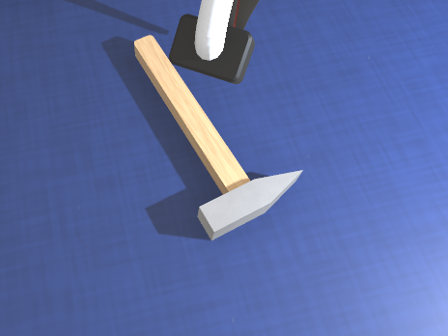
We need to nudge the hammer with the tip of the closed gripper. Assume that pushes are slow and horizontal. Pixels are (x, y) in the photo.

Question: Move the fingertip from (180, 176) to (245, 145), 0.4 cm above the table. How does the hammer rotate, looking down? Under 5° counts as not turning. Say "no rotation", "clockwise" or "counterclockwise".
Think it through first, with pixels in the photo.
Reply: In the photo, it goes mostly right.
The center of mass is at (236, 192).
The push's line passes above the center of mass.
Pushing right, above the center of mass, turns it clockwise.
Answer: clockwise
